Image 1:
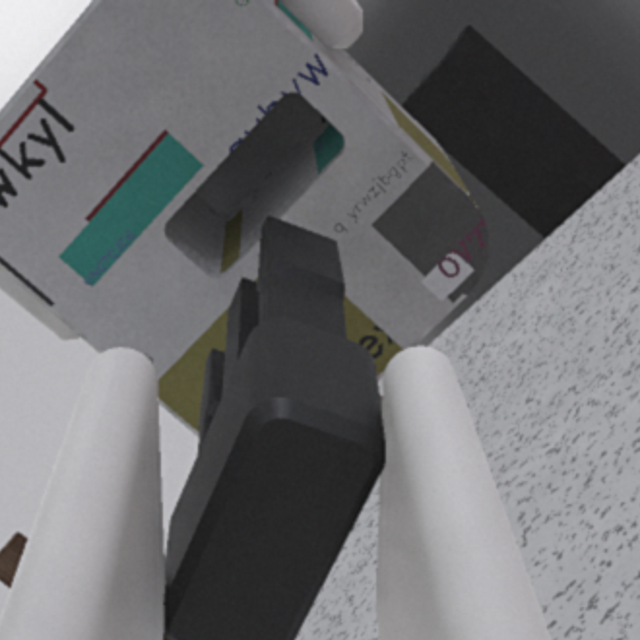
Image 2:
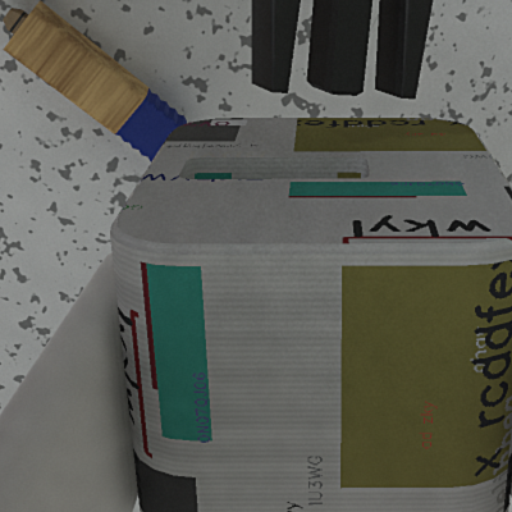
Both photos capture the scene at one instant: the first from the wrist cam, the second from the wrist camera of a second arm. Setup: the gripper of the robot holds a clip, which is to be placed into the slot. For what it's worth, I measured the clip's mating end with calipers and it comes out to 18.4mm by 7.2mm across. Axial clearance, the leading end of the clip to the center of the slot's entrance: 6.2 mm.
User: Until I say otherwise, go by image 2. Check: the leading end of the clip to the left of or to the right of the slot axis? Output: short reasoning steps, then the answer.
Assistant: Leading end at (333, 91), slot at (275, 167)
Gap along the axis ≈ 6.2 mm
Pushed straight in, it lands at (333, 147)
Its miss has a component of 58.0 px to the right
Scale that way ≈ 9.36 px/mm
Offset = 58.0 / 9.36 = 6.2 mm
Answer: Right
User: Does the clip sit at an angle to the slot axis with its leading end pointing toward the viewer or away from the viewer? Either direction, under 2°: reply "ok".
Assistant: Toward
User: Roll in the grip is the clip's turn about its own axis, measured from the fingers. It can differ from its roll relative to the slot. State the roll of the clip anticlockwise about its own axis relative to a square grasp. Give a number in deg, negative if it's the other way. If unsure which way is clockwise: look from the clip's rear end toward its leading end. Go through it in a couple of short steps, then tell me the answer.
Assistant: Across its leading end, its midline runs from (260, 87) to (401, 94)
Square in the fingers, that would run from (275, 92) to (385, 90)
So it's rolled about 22° clockwise
Answer: -22
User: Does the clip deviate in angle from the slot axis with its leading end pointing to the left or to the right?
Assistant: Left
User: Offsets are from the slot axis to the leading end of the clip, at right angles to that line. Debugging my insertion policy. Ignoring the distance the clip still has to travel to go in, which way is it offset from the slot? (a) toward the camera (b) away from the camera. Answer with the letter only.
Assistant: b
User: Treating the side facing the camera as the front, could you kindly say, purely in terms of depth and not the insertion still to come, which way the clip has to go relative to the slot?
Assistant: Toward the front
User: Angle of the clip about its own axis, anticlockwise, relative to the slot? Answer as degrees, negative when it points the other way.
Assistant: 22
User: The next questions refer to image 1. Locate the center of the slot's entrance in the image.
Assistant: (253, 187)
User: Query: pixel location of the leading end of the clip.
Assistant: (270, 303)
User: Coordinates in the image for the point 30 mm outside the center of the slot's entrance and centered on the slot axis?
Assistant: (250, 273)
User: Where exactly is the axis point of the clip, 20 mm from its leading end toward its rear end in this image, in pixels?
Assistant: (269, 403)
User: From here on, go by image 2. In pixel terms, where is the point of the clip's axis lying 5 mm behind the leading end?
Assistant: (338, 43)
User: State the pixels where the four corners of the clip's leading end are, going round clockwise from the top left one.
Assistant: (250, 83), (388, 89), (416, 99), (271, 92)
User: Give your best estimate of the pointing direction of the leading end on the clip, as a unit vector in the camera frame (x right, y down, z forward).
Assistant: [-0.09, 0.94, 0.34]
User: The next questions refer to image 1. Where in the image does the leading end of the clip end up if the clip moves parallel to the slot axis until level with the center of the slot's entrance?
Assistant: (270, 285)
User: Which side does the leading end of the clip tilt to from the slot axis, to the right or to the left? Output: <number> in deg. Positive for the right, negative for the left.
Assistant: 0
